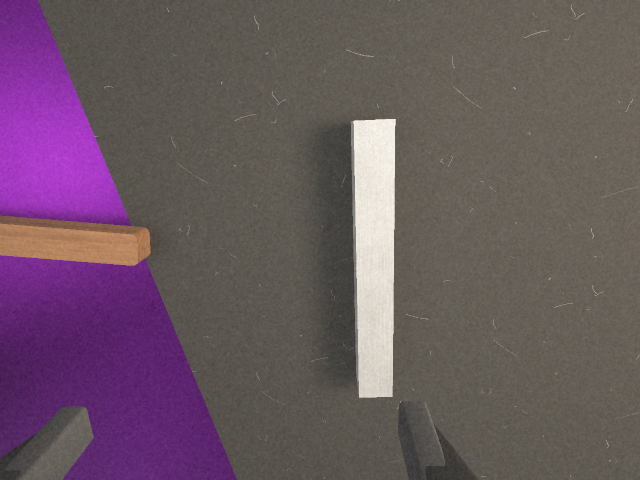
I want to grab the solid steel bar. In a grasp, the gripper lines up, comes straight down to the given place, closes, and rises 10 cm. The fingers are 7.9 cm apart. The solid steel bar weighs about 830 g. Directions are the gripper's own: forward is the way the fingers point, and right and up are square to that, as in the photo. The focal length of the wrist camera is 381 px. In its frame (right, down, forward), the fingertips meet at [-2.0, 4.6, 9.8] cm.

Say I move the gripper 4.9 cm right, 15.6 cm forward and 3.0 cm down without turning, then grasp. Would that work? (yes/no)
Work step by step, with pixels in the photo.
Open fingertips: [309, 285] and [428, 282]
Their height above the table: 0.5 cm
Way in: clear.
The fingers overlap it by 2.2 cm from their tips.
Width at the pads: 2.1 cm
Once gripped, the pads press on it head-on.
Weight: about 830 g
Center of mass: [372, 265], 1.6 cm horizontally from the middle of where it's gripped
The pads can hold that.
Answer: yes

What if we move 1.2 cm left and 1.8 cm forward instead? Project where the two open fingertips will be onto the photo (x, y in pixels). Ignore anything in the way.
[87, 378] and [346, 374]

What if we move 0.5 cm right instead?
[110, 421] and [418, 417]

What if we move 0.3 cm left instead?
[78, 422] and [385, 418]

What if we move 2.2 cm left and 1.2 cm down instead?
[19, 458] and [312, 455]

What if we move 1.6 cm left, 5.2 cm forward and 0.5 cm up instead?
[128, 313] and [331, 309]

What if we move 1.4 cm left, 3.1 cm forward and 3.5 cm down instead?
[124, 437] and [341, 434]
